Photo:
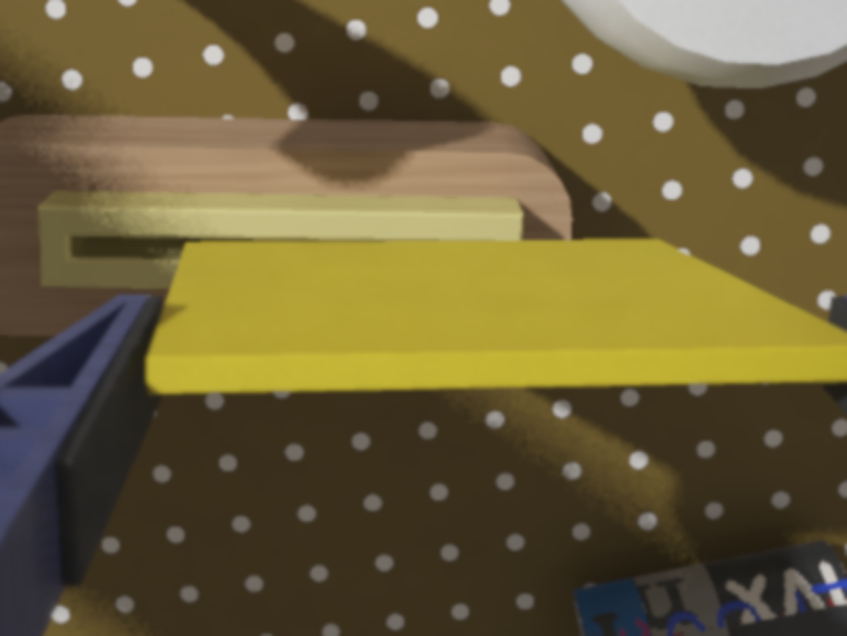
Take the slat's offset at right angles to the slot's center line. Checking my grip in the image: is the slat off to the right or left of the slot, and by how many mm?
Right, 22 mm

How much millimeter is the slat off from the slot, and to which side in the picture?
22 mm to the right

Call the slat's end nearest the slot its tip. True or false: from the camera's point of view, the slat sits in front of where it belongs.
True

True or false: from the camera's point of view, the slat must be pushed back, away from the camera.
True

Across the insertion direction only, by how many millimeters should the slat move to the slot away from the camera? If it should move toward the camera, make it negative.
+9 mm

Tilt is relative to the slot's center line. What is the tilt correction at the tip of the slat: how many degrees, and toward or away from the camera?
7.4° toward the camera

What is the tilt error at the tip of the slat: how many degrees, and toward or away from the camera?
7.4° away from the camera

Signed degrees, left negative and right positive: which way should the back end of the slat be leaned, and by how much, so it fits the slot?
-5.3°

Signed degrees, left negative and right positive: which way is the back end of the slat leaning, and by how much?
+5.3°
